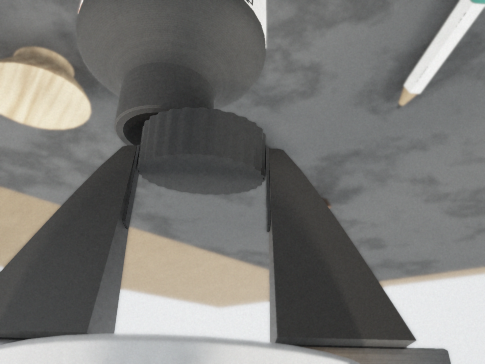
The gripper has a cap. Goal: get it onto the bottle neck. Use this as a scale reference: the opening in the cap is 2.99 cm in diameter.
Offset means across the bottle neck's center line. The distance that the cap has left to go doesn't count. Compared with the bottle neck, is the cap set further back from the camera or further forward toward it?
Further forward
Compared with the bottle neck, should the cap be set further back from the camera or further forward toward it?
Further back
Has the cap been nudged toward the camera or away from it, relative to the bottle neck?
Toward it
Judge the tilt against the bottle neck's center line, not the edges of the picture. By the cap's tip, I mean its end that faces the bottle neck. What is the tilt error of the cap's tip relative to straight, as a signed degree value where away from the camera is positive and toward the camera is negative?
-8°
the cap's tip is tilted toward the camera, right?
yes
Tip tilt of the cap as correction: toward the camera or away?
As correction, the tip should be tilted 8° away from the camera.
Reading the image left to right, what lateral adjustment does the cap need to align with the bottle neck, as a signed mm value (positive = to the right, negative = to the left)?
-11.7 mm
